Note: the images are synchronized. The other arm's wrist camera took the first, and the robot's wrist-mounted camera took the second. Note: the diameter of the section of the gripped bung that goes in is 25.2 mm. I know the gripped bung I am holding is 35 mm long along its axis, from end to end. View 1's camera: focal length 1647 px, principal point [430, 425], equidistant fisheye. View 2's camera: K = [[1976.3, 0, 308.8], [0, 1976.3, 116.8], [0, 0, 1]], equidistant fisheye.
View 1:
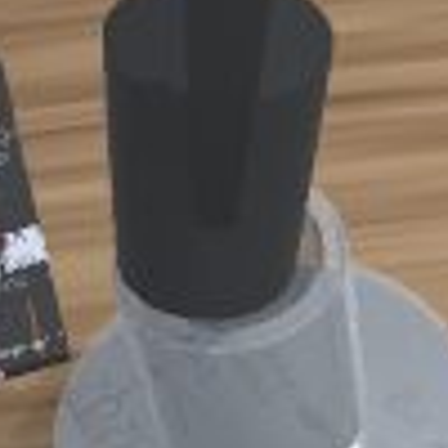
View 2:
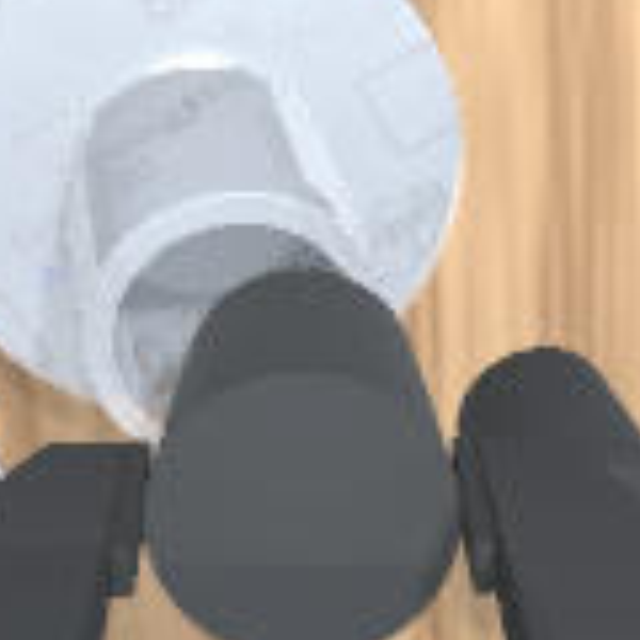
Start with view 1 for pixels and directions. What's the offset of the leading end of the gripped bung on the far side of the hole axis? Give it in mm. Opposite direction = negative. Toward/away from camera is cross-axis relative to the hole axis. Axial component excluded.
-5.1

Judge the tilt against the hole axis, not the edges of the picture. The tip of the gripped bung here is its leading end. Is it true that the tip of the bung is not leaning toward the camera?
No

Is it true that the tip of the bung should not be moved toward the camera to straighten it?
Yes

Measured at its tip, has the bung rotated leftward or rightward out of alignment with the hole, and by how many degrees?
Leftward, 11.2°
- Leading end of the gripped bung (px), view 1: [206, 257]
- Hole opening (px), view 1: [228, 253]
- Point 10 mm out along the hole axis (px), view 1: [218, 204]
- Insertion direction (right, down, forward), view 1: [0.03, 0.55, 0.84]
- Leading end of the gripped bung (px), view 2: [300, 379]
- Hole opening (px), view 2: [236, 336]
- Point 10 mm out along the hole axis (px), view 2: [249, 384]
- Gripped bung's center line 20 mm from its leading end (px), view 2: [301, 454]
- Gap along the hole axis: 6.3 mm
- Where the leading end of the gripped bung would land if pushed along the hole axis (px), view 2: [291, 349]
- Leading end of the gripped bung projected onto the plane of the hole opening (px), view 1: [213, 287]
